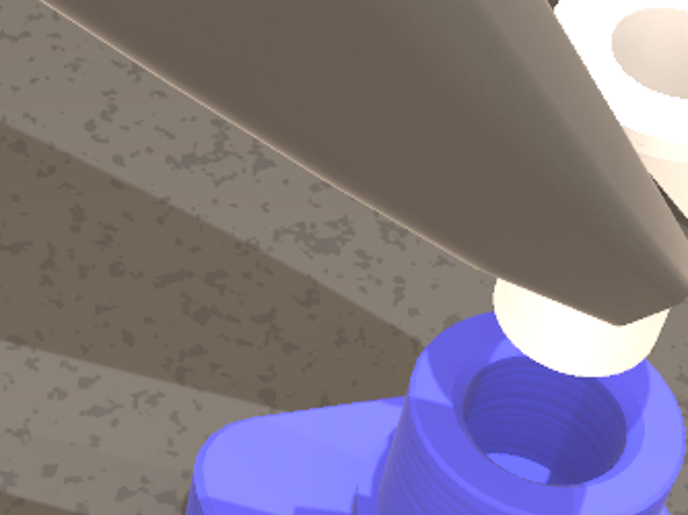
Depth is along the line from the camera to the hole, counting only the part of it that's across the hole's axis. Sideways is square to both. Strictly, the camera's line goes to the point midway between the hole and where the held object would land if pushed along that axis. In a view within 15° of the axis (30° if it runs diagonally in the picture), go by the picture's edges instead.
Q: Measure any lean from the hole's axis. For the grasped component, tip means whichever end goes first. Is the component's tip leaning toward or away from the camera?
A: It's leaning away from the camera.

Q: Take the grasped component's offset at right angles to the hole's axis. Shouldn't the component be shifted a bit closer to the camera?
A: Yes

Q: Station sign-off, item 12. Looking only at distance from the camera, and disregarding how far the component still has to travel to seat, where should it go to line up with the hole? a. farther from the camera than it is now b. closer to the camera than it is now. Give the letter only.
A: b
